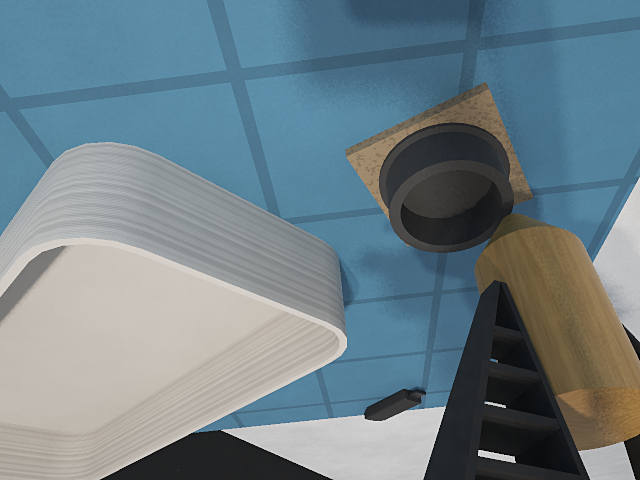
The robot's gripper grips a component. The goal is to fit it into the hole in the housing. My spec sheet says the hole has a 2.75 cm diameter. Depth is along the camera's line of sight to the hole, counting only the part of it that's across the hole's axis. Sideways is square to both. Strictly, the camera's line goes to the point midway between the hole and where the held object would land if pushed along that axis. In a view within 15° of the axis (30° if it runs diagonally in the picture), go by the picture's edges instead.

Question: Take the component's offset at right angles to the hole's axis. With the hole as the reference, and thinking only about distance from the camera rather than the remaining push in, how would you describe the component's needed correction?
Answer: Closer to the camera

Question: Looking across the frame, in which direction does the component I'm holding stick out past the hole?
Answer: To the right.
